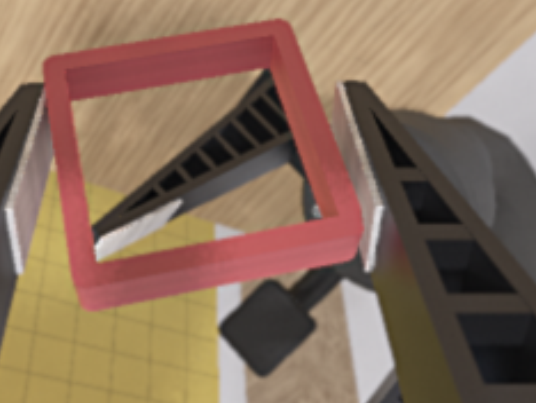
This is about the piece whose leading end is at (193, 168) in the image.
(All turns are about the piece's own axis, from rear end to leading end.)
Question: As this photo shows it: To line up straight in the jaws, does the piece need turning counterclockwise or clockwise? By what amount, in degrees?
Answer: Clockwise, 11.8°

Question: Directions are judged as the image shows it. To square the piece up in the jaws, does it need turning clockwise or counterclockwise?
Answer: Clockwise
